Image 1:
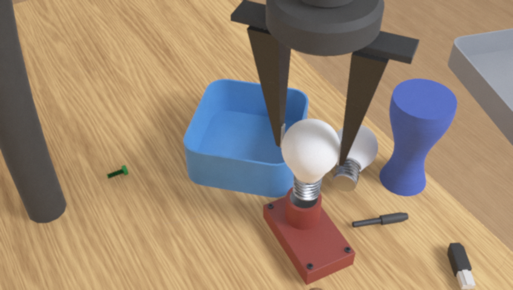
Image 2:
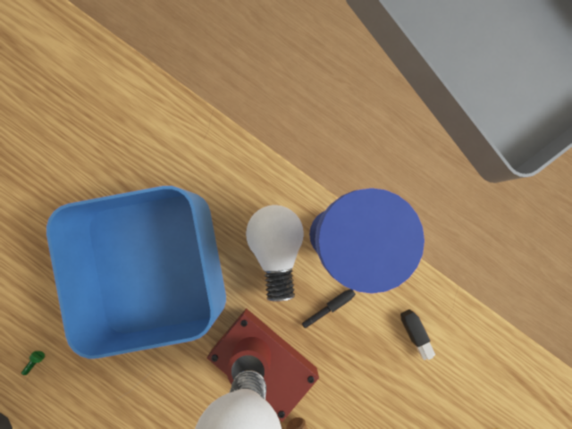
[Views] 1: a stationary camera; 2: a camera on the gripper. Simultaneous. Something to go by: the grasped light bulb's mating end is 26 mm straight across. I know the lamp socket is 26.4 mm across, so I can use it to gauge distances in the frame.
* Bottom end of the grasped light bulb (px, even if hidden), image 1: [306, 190]
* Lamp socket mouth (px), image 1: [304, 197]
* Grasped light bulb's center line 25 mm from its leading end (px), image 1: [308, 172]
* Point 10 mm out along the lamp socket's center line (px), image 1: [304, 190]
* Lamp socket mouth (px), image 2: [248, 371]
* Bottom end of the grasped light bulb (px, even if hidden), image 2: [249, 386]
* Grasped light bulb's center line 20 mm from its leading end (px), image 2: [245, 403]
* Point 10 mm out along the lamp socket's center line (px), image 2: [246, 378]
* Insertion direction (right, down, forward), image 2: [0.00, 0.00, 1.00]
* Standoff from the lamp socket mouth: 15 mm
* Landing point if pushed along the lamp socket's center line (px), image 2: [251, 376]
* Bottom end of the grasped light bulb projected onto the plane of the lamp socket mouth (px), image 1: [305, 201]
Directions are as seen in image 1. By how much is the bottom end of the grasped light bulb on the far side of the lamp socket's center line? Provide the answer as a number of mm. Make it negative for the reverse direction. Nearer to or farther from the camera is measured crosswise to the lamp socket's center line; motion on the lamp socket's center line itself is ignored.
-4
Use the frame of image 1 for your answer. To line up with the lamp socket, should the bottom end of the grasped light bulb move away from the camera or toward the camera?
Away
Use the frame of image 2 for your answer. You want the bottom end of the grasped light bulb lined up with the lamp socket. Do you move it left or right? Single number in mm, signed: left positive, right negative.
3
